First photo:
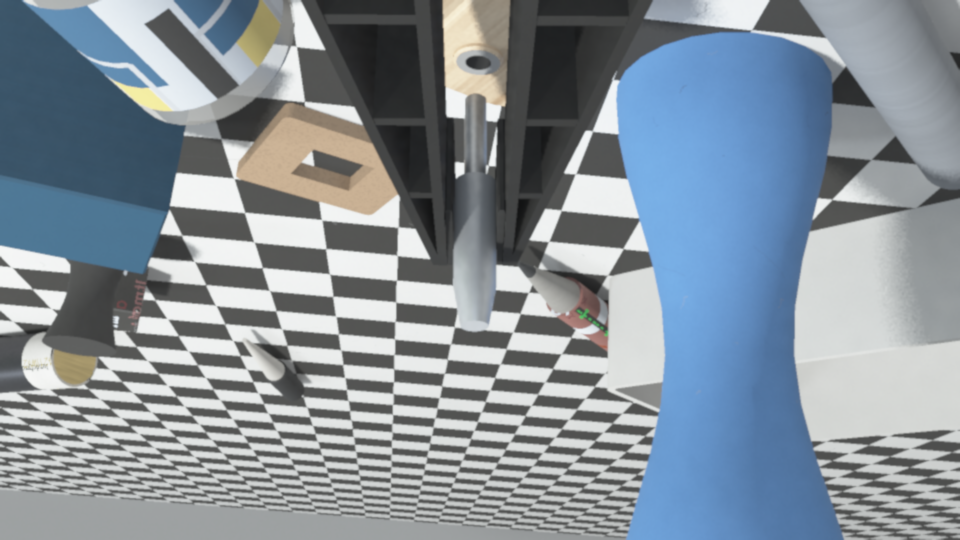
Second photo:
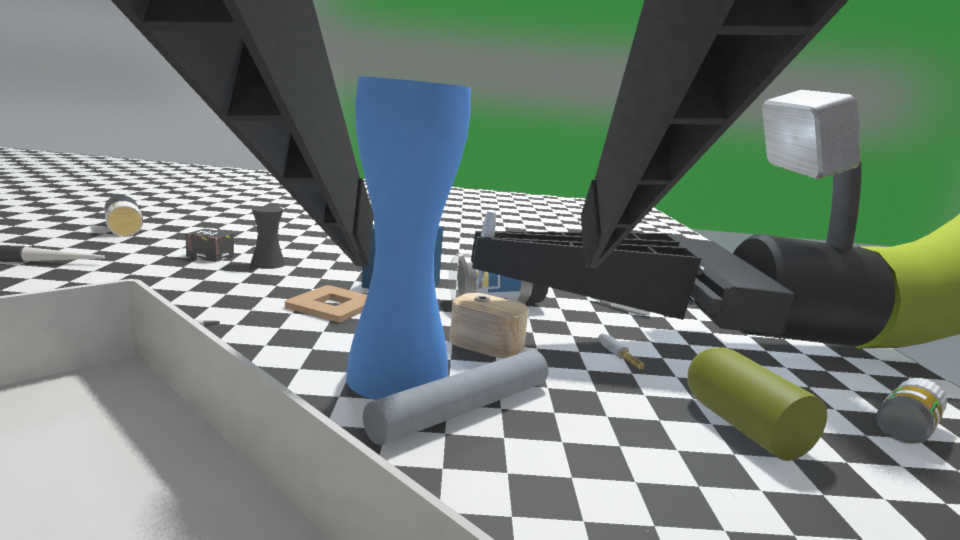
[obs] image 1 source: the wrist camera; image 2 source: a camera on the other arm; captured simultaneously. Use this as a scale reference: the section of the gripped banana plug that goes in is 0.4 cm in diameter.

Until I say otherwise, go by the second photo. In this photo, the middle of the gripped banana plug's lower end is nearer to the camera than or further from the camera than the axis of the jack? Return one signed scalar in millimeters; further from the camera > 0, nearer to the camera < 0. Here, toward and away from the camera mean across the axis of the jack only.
-0.3
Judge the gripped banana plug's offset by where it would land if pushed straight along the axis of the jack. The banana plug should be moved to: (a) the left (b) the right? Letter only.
b
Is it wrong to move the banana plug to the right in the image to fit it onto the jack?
No
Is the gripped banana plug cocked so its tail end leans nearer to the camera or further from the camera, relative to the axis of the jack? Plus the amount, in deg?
nearer, 3°
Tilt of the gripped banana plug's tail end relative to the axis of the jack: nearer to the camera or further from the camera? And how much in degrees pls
nearer, 3°
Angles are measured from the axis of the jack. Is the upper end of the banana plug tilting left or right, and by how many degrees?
Right, 4 degrees
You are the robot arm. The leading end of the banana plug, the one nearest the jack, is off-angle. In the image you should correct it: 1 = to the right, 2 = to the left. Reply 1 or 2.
1
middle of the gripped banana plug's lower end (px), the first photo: [475, 97]
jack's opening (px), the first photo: [478, 62]
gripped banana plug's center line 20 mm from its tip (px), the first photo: [475, 192]
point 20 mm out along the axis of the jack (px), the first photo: [470, 159]
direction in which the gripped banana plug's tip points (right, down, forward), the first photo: [0.00, -0.91, 0.42]
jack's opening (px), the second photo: [482, 297]
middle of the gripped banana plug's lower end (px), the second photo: [478, 287]
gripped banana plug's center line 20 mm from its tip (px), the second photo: [484, 254]
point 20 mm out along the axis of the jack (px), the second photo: [485, 264]
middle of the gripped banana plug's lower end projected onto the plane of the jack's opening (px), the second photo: [477, 297]
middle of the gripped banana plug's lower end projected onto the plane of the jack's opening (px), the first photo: [477, 70]
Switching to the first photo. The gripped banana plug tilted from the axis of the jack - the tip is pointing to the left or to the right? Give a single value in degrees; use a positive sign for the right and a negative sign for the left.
-3
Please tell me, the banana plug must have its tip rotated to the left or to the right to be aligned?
To the right.
